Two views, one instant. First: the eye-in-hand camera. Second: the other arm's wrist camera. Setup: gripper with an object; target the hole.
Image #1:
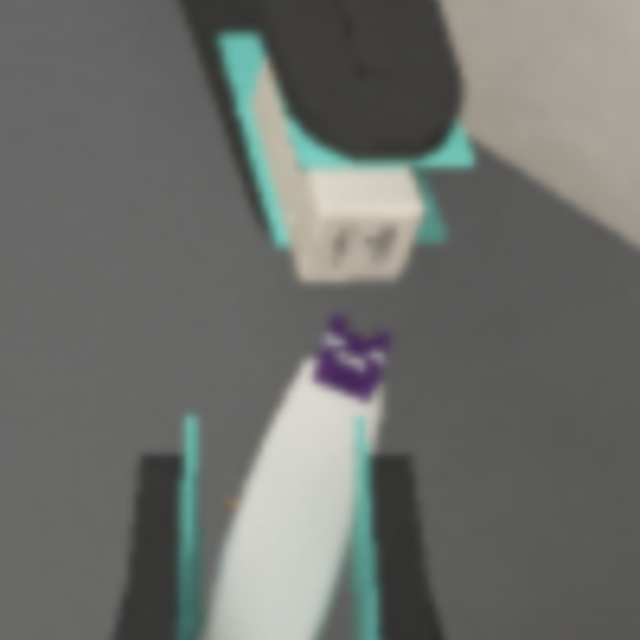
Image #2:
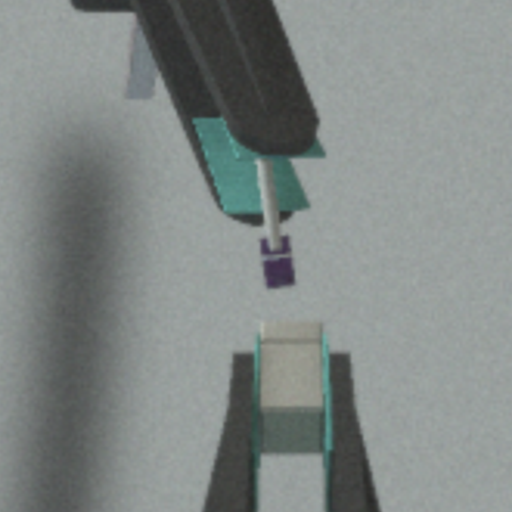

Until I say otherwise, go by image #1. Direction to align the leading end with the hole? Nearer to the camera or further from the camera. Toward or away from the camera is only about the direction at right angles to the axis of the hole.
further

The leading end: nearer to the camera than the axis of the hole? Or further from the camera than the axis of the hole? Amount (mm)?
3.7 mm nearer

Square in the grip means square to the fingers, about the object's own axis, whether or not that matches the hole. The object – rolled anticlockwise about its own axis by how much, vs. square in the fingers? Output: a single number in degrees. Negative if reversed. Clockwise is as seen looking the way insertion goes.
-17

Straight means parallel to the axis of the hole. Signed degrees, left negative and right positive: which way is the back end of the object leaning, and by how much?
-22°

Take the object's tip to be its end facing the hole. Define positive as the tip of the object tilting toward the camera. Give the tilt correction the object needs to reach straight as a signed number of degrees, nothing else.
19

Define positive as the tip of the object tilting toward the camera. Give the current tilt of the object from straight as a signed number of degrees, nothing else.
-19

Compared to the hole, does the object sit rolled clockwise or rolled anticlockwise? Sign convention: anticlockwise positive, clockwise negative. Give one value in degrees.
-5
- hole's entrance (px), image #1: [362, 247]
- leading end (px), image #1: [354, 344]
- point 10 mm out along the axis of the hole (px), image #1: [388, 330]
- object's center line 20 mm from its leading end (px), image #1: [303, 497]
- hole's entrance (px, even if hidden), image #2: [291, 343]
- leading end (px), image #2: [280, 281]
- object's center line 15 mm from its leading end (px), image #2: [271, 212]
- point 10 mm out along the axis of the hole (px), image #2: [291, 310]
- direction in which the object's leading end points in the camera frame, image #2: [0.12, 0.73, -0.67]
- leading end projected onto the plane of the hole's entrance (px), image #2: [279, 322]
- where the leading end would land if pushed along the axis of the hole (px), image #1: [321, 235]

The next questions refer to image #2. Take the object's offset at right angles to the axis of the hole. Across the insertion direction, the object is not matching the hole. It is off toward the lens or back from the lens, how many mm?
Toward the lens, 4.5 mm.

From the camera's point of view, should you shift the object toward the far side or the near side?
The far side
